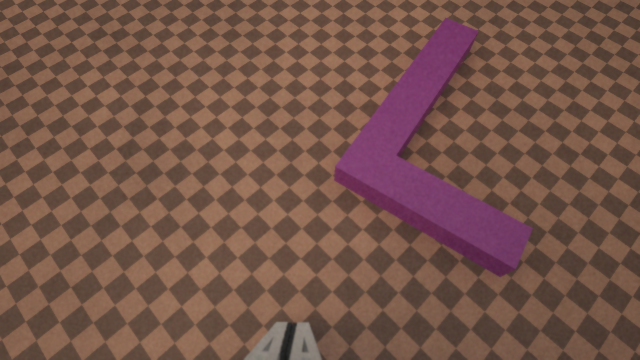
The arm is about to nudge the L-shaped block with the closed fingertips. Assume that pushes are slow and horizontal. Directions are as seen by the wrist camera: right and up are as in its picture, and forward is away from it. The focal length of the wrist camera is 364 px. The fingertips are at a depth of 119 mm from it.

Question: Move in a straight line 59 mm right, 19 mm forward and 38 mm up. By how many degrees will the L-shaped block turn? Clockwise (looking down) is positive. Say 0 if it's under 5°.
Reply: -13

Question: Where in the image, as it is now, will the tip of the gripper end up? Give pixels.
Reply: (452, 213)
